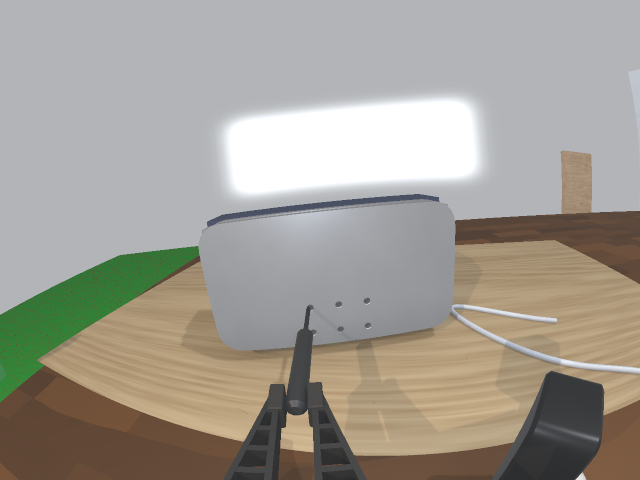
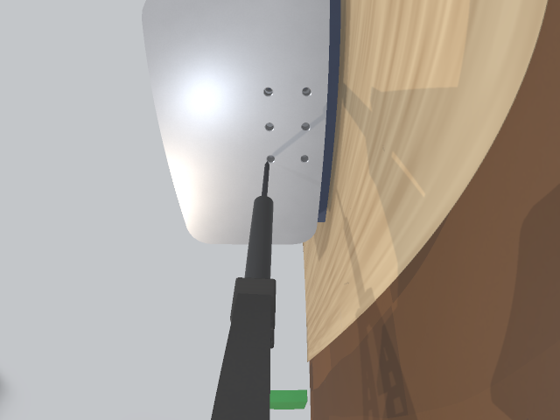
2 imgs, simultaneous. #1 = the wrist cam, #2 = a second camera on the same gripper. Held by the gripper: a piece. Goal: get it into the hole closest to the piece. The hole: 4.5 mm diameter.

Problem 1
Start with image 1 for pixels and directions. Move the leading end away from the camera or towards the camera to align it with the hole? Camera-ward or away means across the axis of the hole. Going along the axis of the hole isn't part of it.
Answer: away
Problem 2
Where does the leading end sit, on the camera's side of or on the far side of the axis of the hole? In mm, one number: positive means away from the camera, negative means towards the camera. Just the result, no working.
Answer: -2
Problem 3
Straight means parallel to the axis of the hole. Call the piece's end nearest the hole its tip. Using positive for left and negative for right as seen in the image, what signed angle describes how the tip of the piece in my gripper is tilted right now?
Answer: -4°
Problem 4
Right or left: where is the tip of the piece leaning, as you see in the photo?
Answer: right
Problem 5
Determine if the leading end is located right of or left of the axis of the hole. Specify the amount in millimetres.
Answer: left, 1 mm
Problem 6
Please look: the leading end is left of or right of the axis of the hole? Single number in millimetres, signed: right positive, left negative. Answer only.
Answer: -1
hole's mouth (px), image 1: (310, 307)
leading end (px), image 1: (308, 306)
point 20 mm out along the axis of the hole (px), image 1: (310, 321)
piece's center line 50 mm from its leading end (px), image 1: (303, 346)
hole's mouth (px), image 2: (270, 159)
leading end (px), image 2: (267, 161)
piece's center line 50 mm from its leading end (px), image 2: (262, 220)
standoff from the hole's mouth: 1 mm
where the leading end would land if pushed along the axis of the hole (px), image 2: (267, 160)
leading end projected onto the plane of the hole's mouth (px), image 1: (308, 305)
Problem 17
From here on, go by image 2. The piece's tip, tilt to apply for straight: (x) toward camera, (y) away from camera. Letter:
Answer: y
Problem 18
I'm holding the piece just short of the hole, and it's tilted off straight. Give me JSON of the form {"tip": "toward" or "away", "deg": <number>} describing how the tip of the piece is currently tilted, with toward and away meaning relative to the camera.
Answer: {"tip": "toward", "deg": 4}
